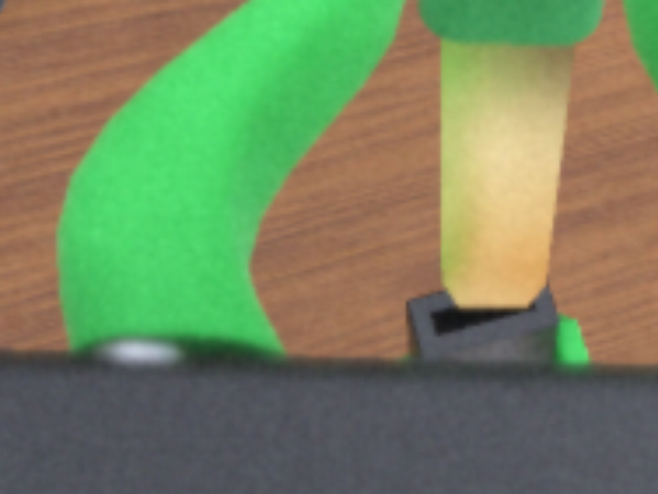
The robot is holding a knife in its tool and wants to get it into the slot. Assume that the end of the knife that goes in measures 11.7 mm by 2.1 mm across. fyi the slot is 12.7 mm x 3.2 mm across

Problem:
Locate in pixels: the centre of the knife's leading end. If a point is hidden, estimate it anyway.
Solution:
(492, 302)

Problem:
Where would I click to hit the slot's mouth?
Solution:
(483, 310)

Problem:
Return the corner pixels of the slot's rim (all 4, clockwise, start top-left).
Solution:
(429, 312), (529, 285), (536, 309), (436, 336)

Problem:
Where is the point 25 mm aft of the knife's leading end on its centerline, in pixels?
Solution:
(497, 210)

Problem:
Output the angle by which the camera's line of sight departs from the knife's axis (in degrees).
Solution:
22

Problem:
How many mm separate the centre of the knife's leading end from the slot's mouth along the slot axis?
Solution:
9.6 mm

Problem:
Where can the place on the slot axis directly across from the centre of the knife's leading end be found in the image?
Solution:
(485, 279)

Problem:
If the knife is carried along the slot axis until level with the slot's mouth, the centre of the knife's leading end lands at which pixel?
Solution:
(489, 332)

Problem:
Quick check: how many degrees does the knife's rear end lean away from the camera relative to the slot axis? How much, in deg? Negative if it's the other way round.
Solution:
0

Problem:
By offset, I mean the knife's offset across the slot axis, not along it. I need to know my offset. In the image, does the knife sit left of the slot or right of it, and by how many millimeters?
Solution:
Right of it, 1.0 mm

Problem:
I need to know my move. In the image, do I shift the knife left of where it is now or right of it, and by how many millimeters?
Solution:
Left of it, 1.0 mm

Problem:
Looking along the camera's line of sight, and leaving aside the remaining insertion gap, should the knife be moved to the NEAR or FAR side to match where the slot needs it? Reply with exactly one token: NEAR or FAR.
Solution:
FAR

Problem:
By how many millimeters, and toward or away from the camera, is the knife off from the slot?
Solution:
2.7 mm toward the camera.

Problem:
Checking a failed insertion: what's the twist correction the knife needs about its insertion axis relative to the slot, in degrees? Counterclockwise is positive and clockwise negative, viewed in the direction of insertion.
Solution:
17°

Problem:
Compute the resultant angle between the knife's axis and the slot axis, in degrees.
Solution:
0
